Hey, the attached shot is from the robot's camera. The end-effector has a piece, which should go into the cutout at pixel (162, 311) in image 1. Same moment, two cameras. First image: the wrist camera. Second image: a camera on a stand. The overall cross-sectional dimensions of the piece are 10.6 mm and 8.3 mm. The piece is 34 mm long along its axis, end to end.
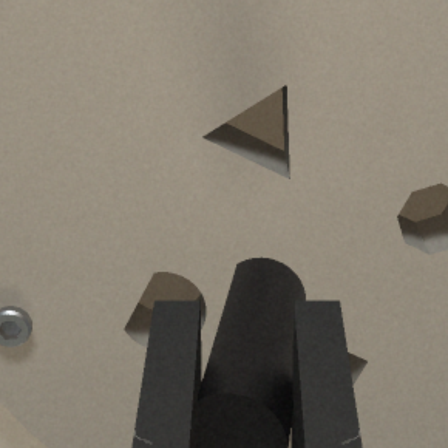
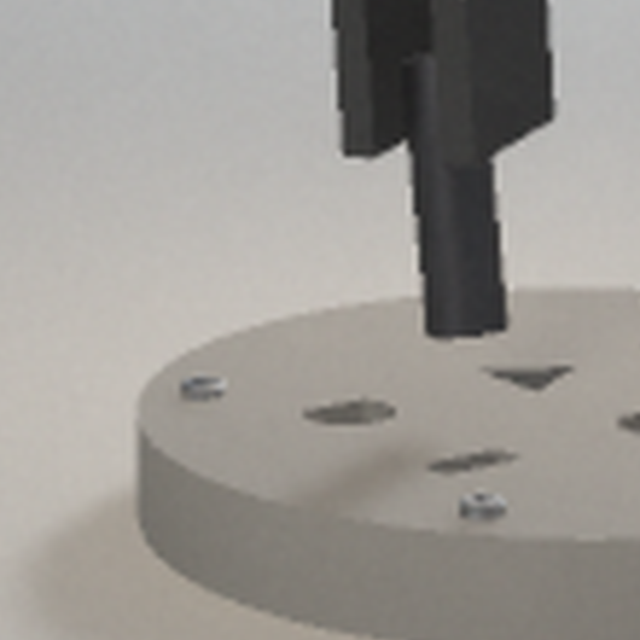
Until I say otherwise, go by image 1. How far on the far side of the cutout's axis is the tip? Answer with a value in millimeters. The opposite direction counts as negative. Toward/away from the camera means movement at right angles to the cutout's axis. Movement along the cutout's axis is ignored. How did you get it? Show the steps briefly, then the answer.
Image 1: tip at [261, 298], cutout at [162, 311]
Image 2: tip at [465, 331], cutout at [348, 412]
Let g be the gap along the axis, d the offset away from image 1's camera, and s the offset to the right in image 1
s ≈ 12.4 mm
In image 1 it looks -2.4 mm out along the axis: 0.46 g + 0.88 d - 0.08 s = -2.4
In image 2 it looks 9.6 mm out along the axis: 0.96 g - 0.24 d - 0.14 s = 9.6
Solving: g = 10.1 mm, d = -6.9 mm
=> -6.9

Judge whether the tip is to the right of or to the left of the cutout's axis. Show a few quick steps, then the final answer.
Tip at [261, 298], cutout at [162, 311]
Gap along the axis ≈ 10.0 mm
Pushed straight in, it lands at [258, 263]
Its miss has a component of 95.8 px to the right
Scale that way ≈ 7.7 px/mm
Offset = 95.8 / 7.7 = 12.4 mm
=> right

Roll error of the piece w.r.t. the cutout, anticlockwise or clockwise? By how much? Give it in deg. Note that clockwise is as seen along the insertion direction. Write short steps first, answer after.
Across its tip, its midline runs from [227, 297] to [296, 300]
Matched to the cutout, that would run from [231, 282] to [292, 314]
So it's rolled about 27° anticlockwise
=> anticlockwise, 27°

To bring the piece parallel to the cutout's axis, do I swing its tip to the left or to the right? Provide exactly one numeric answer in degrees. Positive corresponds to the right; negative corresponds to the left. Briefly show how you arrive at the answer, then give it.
Tip at [261, 298]
30 mm back along its center line: [234, 425]
If it were straight, that would be at [276, 443]
The difference has a component of 42.4 px to the left
At about 10.61 px/mm, that's 42.4 / 10.61 = 4.0 mm
Its rear end leans asin(4.0 / 30) = 8° that way, so its tip points to the right
=> -8

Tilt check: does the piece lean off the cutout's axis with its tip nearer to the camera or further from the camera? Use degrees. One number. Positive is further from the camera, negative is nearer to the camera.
3
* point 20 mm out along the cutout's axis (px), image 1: [155, 393]
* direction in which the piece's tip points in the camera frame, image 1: [0.10, -0.27, 0.96]
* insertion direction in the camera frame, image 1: [-0.03, -0.33, 0.94]
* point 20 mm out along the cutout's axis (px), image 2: [347, 251]
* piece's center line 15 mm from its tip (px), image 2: [453, 208]
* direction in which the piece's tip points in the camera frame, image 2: [0.10, 0.99, 0.04]
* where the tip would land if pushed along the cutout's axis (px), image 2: [465, 411]

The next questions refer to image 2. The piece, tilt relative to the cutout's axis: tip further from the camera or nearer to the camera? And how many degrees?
nearer, 7°

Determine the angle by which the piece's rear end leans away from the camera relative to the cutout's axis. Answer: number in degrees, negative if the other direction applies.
7

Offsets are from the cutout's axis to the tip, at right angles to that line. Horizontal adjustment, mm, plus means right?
-14.2 mm
